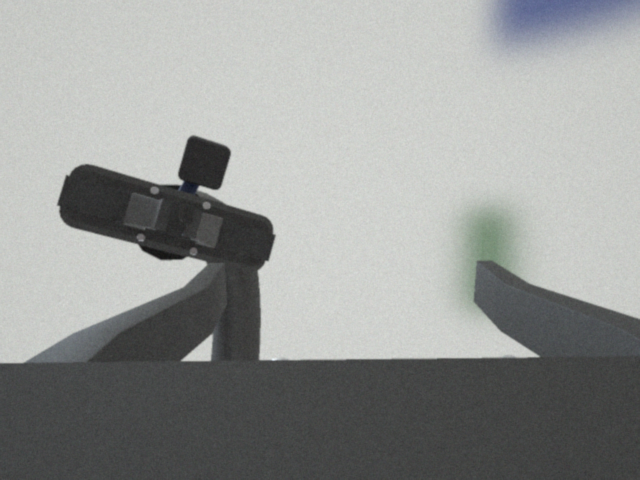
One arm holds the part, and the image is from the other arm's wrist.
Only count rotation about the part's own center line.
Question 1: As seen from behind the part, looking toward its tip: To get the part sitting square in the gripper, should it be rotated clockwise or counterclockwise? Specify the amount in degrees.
19 deg counterclockwise
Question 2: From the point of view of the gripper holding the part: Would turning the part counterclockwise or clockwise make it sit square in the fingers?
Counterclockwise
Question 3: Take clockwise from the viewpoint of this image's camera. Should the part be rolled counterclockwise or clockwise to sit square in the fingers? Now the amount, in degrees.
19 deg clockwise
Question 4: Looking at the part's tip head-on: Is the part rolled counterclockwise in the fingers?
Yes
